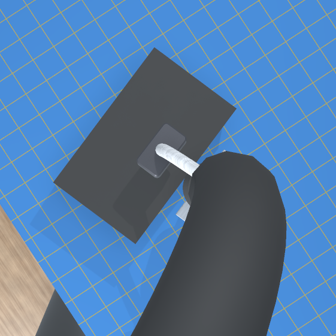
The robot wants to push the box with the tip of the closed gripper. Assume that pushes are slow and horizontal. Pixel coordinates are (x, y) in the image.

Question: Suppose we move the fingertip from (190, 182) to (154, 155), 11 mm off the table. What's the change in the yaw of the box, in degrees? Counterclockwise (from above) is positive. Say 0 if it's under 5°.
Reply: 0
